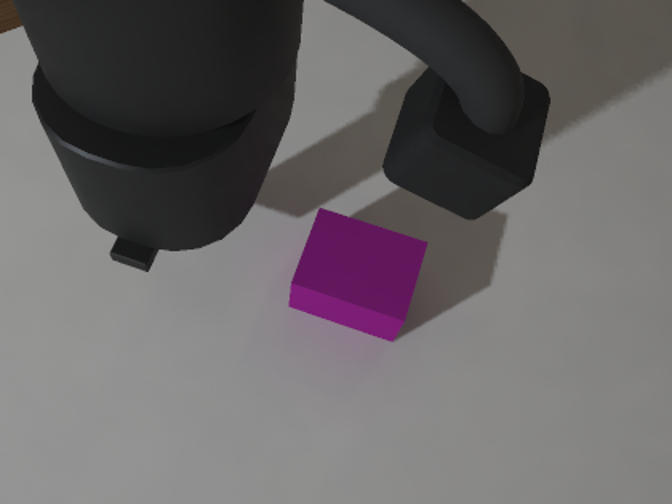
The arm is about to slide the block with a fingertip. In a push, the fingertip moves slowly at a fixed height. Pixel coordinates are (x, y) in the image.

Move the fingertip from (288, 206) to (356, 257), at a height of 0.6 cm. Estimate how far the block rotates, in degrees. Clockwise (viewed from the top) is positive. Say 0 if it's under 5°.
27
